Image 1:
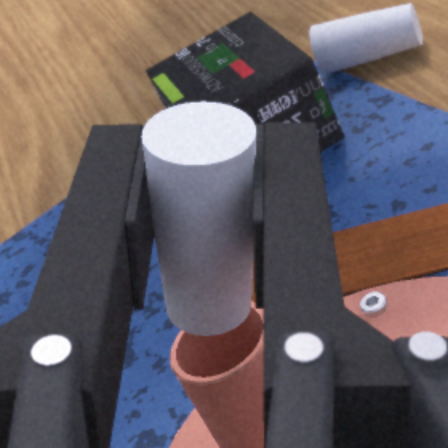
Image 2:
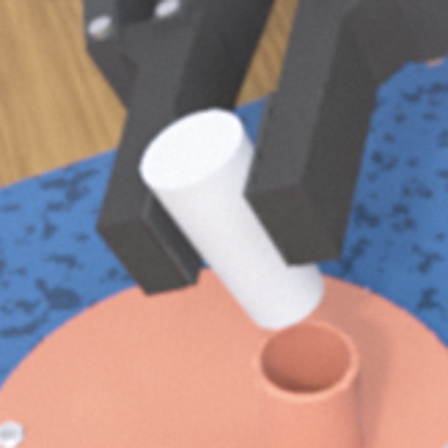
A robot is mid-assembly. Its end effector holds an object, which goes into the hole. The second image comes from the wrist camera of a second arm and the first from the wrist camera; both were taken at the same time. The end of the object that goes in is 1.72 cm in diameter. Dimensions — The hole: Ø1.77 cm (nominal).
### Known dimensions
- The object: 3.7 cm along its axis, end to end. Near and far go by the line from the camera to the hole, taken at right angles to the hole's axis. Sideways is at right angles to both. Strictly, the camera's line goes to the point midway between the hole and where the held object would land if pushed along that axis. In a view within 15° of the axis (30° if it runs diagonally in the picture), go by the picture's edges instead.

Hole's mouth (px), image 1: (219, 339)
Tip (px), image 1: (208, 304)
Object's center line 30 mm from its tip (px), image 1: (201, 167)
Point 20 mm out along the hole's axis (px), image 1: (176, 262)
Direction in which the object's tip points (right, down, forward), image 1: [0.01, 0.87, 0.50]
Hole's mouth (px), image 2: (305, 358)
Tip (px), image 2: (286, 297)
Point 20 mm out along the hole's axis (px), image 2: (298, 287)
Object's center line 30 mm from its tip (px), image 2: (211, 179)
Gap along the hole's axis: 12.3 mm
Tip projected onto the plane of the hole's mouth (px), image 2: (291, 340)
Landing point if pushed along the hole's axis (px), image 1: (234, 351)
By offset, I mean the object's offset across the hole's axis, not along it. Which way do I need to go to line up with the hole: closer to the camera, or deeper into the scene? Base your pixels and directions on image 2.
Closer to the camera.
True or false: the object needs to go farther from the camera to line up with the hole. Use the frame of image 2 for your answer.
False
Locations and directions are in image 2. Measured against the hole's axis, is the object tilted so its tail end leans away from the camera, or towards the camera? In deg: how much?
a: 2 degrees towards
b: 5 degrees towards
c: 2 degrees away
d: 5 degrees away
d
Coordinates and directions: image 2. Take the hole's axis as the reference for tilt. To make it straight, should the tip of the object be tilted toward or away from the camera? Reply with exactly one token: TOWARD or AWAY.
AWAY
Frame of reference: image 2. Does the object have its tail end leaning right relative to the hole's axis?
No
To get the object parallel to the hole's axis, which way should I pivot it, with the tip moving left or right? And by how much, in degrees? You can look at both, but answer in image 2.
Left, 20 degrees
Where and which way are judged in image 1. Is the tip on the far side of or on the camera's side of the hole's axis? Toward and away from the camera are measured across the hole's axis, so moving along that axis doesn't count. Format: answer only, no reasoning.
Camera's side
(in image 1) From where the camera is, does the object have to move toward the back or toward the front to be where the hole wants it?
back
